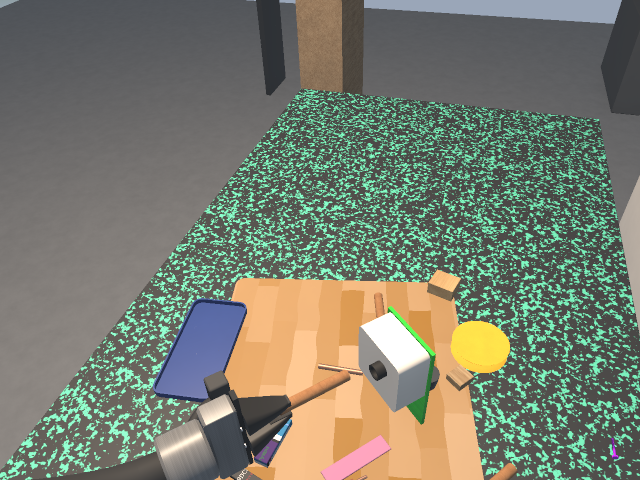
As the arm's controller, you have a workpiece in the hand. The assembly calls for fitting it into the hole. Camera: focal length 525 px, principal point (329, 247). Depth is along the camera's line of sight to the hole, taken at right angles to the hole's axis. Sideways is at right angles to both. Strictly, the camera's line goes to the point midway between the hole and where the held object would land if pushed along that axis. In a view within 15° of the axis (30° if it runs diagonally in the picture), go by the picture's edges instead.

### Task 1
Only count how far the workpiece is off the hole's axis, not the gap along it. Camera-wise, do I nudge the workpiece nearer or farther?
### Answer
nearer

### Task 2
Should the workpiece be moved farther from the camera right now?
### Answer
No

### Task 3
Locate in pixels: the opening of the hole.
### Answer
(373, 372)

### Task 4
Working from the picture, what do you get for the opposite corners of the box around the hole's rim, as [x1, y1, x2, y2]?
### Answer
[370, 367, 376, 378]

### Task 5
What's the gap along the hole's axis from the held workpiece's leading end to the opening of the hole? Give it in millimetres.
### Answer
26.1 mm

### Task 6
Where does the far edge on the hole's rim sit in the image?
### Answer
(371, 373)

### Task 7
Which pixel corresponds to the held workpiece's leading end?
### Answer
(347, 374)

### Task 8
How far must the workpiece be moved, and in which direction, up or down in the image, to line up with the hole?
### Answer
12.0 mm down

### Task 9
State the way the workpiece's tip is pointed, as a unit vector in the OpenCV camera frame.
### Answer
[0.86, -0.34, 0.37]

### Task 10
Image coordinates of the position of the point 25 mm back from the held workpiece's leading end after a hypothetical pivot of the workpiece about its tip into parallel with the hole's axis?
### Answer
(329, 383)

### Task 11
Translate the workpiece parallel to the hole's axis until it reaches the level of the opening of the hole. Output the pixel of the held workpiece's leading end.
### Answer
(365, 365)

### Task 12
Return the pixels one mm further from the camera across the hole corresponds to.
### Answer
0.3

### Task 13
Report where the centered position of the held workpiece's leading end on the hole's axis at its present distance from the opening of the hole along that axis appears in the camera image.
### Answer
(355, 382)

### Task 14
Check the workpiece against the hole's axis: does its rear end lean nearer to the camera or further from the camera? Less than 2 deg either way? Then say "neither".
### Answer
neither
